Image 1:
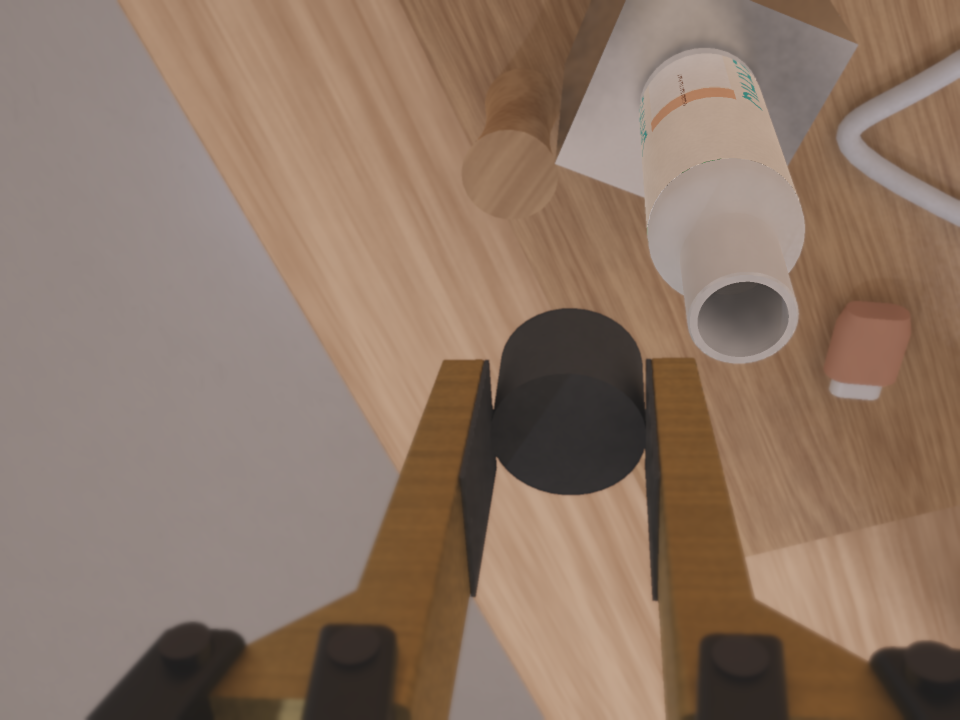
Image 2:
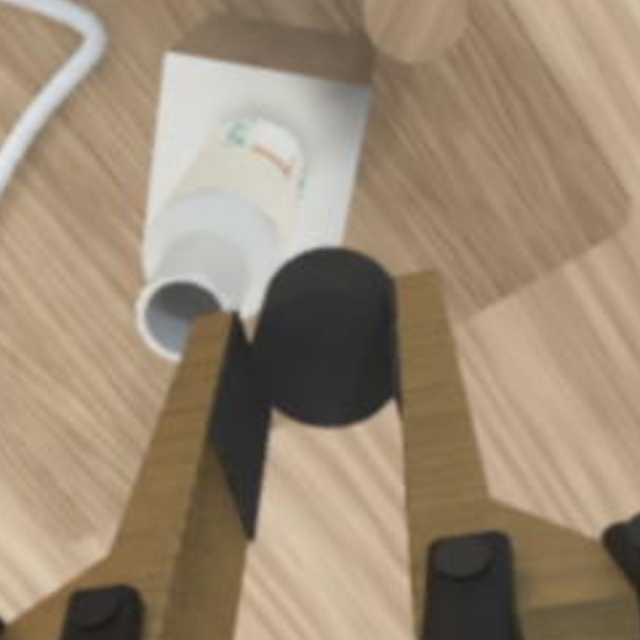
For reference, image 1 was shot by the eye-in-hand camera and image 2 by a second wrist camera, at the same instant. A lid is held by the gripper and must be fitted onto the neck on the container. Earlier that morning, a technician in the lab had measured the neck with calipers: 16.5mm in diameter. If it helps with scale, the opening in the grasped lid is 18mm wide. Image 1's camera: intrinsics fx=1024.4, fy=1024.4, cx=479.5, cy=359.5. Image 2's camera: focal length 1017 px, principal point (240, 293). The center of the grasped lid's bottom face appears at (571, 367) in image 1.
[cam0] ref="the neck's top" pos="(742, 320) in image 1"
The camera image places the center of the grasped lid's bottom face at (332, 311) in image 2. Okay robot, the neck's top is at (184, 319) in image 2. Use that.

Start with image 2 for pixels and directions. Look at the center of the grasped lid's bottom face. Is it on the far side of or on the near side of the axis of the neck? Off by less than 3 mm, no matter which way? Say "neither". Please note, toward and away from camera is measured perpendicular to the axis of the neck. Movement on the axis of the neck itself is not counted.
Near side
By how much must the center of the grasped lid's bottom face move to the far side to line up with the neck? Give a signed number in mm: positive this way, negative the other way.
+13.8
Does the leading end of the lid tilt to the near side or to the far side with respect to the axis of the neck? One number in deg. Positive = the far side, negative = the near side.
0
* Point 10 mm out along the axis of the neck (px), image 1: (750, 357)
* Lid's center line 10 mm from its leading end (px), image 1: (569, 408)
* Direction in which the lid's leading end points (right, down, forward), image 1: [0.10, -0.56, 0.82]
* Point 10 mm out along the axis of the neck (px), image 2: (172, 345)
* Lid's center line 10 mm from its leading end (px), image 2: (328, 340)
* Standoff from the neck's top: 11.0 mm
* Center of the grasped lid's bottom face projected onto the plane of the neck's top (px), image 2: (335, 283)
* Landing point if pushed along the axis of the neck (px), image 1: (573, 326)
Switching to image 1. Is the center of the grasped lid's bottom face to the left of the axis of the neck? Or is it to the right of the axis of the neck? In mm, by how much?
25.7 mm left
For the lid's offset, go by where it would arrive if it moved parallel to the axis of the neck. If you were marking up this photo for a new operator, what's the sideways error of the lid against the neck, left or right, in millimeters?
Left, 25.7 mm
